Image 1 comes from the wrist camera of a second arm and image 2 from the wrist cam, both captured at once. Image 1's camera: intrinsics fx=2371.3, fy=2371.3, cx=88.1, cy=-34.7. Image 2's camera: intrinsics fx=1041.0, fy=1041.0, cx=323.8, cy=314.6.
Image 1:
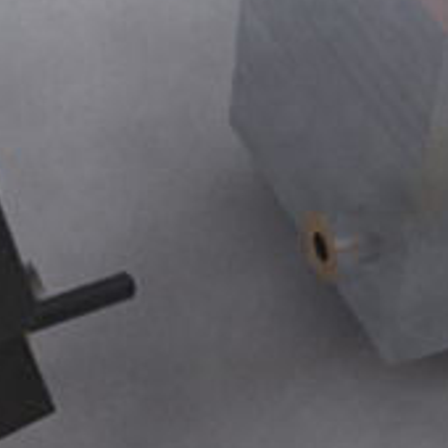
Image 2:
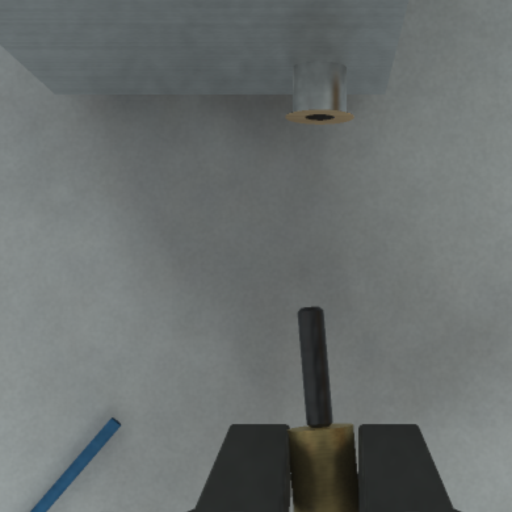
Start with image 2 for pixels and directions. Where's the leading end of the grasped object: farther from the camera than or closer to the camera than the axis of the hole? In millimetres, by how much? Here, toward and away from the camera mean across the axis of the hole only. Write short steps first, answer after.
Image 2: tip at (310, 307), hole at (319, 117)
Image 1: tip at (131, 283), hole at (321, 246)
Let g be the gap along the axis, d the offset away from image 2's camera, and s the offset to the right in image 2
s ≈ -1.5 mm
In image 2 it looks 28.0 mm out along the axis: 0.98 g + 0.21 d = 28.0
In image 1 it looks -2.1 mm across the axis (down is positive): 0.64 d + 0.77 s = -2.1
Solving: g = 28.9 mm, d = -1.5 mm
Answer: 1.5 mm closer

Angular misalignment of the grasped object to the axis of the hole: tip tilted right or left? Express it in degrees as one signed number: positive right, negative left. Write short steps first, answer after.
Tip at (310, 307)
20 mm back along its center line: (321, 440)
If it were straight, that would be at (310, 440)
The difference has a component of 11.2 px right
At about 6.68 px/mm, that's 11.2 / 6.68 = 1.7 mm
Its tail end leans asin(1.7 / 20) = 5° that way, so its tip points left
Answer: -5

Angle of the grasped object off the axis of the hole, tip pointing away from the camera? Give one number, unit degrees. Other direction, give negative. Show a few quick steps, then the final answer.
If it were straight, the grasped object would be seen about 88° from end-on
It's seen about 88° from end-on
Its tail end leans 88 - 88 = 0°
Answer: 0
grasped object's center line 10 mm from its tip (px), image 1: (67, 305)
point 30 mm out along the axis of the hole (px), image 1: (128, 300)
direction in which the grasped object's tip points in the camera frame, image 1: [0.89, -0.25, 0.38]
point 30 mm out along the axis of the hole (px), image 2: (319, 314)
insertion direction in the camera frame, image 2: [0.00, -1.00, 0.02]
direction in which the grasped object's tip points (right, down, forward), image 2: [-0.08, -1.00, 0.03]
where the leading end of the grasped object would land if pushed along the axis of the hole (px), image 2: (310, 114)
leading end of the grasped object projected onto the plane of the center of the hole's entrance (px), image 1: (317, 232)

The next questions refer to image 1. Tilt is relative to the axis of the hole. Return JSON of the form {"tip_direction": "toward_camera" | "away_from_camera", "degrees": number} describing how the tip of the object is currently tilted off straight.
{"tip_direction": "away_from_camera", "degrees": 3}

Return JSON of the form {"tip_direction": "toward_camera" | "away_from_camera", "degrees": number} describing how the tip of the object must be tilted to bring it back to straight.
{"tip_direction": "toward_camera", "degrees": 3}
